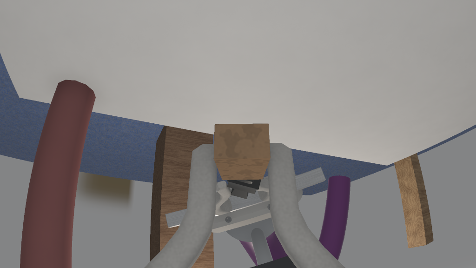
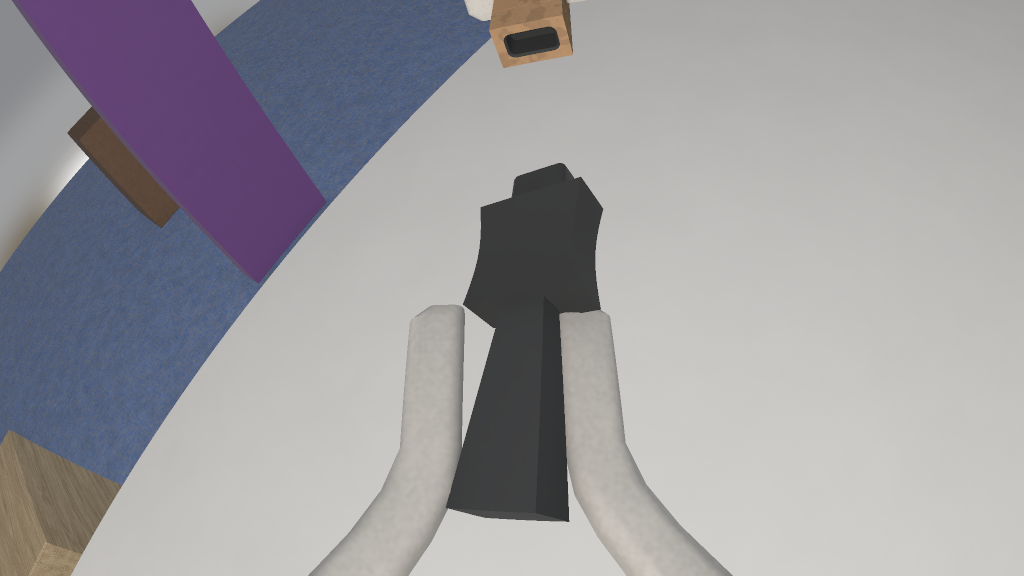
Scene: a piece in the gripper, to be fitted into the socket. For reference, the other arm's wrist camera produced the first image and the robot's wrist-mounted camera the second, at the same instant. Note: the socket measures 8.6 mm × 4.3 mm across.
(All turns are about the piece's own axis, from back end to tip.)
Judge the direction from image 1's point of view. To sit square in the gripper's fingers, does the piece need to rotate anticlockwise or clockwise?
Anticlockwise
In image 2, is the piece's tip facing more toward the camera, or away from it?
Away
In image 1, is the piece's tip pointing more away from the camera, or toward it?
Toward
